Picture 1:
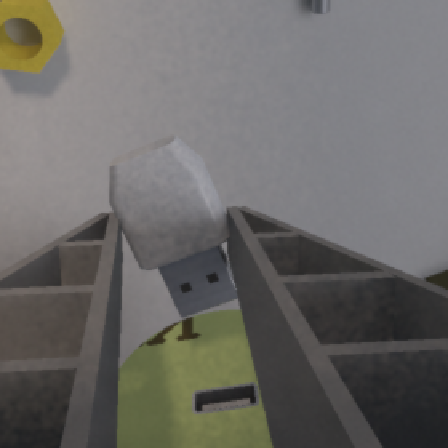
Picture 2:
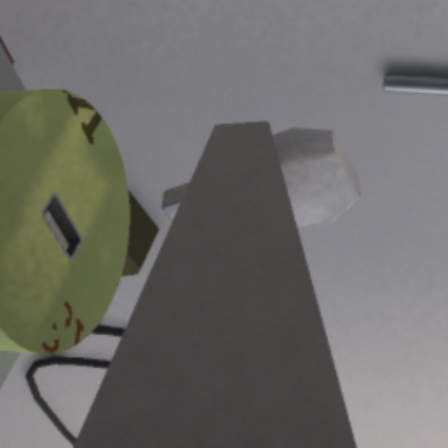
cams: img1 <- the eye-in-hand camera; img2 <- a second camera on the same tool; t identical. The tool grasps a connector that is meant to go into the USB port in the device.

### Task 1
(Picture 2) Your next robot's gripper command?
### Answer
Swing the connector's tail end 18° down in the image, pivoting on its leading end. Move the connector 1.6 mm down in the image and 3.1 mm towards the camera. Then push it straight in.
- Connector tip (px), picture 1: (210, 302)
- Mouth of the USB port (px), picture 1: (225, 398)
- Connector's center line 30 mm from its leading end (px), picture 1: (147, 162)
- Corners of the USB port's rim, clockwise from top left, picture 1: (194, 393), (254, 384), (256, 403), (195, 412)
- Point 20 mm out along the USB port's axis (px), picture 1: (207, 326)
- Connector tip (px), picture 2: (178, 221)
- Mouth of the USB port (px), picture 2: (62, 227)
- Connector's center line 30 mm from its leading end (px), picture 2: (333, 168)
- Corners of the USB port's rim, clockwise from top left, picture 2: (54, 195), (80, 239), (70, 258), (43, 213)
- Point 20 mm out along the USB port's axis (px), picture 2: (157, 229)
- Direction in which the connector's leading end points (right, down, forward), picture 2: [-0.90, 0.31, 0.32]
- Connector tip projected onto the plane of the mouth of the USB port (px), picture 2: (72, 218)
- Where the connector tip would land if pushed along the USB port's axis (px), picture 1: (229, 384)
